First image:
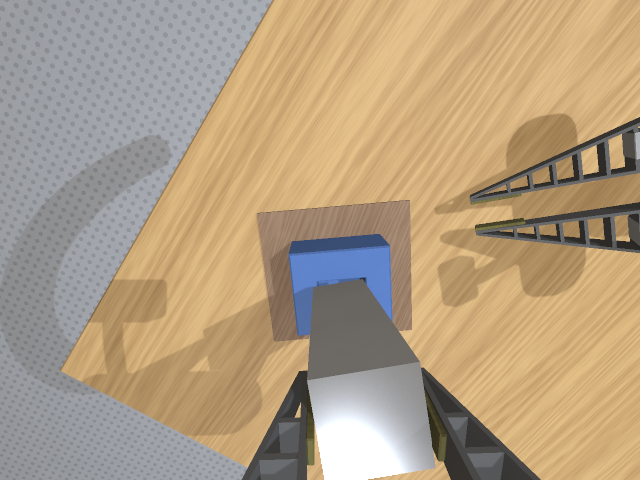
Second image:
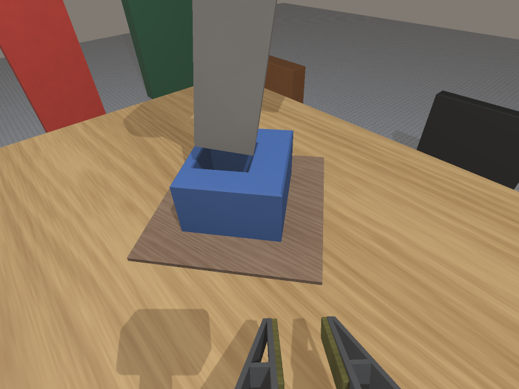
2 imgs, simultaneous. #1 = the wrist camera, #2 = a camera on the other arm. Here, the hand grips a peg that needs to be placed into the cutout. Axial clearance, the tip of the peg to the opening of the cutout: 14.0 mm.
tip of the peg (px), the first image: (341, 307)
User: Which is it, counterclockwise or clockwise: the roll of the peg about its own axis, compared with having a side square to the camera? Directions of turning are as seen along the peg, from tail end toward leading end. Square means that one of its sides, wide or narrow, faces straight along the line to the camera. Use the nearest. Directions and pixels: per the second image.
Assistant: clockwise
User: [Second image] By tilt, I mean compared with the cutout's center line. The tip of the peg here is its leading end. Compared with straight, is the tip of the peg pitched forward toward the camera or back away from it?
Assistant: The tip is pitched back away from the camera.
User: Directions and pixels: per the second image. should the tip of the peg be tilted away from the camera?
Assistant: no
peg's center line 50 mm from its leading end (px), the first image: (347, 329)
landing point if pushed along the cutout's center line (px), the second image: (230, 152)
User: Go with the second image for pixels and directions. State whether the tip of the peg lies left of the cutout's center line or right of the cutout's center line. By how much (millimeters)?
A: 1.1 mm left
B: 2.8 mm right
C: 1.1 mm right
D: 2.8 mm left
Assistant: B
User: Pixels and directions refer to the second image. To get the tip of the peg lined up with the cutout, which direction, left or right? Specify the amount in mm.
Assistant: left, 2.8 mm
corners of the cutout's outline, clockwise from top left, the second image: (208, 138), (258, 141), (248, 171), (192, 167)
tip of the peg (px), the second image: (228, 135)
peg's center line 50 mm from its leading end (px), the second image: (234, 63)
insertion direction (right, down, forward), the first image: [-0.02, -0.24, 0.97]
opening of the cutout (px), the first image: (343, 302)
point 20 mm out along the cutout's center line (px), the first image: (345, 313)
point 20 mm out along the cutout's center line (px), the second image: (223, 129)
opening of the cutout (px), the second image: (226, 153)
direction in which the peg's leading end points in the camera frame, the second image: [-0.13, 0.73, 0.67]
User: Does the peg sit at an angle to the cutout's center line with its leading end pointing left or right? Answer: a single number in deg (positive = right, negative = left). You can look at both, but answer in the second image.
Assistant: -9
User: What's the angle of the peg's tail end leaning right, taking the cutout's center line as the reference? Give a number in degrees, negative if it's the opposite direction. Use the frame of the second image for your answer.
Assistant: 9
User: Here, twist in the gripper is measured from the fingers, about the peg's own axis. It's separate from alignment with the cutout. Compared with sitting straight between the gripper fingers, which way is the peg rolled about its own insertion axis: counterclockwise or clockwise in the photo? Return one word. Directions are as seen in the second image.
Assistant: counterclockwise
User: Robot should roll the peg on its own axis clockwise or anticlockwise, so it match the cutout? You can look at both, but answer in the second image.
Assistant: clockwise
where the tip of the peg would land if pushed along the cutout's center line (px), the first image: (340, 299)
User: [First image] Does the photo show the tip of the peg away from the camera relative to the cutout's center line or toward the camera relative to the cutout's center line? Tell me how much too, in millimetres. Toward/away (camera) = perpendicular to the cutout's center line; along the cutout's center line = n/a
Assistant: toward, 2.5 mm
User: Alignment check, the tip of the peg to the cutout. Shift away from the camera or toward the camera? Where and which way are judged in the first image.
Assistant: away
